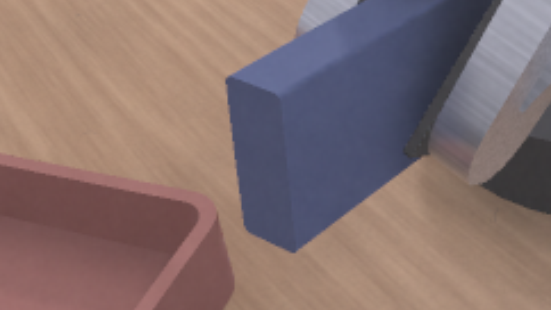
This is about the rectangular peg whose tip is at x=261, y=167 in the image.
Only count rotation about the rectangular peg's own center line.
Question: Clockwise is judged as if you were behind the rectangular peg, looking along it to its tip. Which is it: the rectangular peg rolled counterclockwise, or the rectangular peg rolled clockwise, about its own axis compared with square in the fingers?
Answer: Clockwise

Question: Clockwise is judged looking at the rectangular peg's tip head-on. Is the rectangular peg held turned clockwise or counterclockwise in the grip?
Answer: Counterclockwise

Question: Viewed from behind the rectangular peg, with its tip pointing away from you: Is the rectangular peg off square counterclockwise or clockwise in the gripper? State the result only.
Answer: Clockwise
